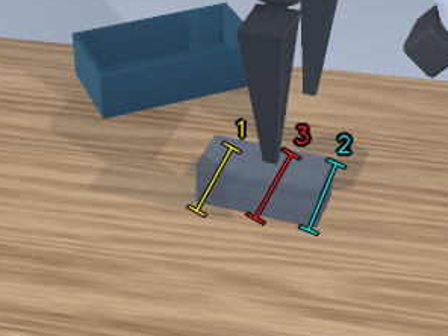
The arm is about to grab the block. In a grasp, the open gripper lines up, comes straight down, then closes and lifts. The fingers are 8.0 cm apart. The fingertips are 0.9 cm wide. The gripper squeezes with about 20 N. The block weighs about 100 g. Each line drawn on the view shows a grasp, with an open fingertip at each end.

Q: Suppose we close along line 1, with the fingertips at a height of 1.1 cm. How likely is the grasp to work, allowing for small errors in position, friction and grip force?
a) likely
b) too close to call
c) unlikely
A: a
